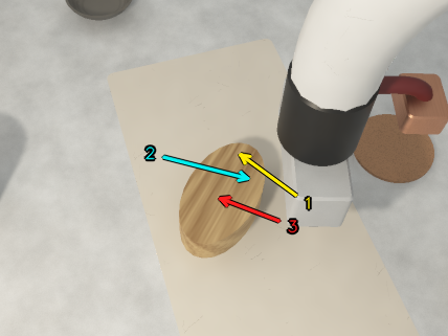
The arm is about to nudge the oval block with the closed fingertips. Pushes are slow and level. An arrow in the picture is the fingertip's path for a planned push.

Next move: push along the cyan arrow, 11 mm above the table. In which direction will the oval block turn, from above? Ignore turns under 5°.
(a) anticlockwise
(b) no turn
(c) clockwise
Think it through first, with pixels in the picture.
The push goes from [164, 157] to [247, 178].
In the picture, it goes mostly right.
The center of mass is at [222, 198].
The push's line passes above the center of mass.
Pushing right, above the center of mass, turns it clockwise.
Answer: c
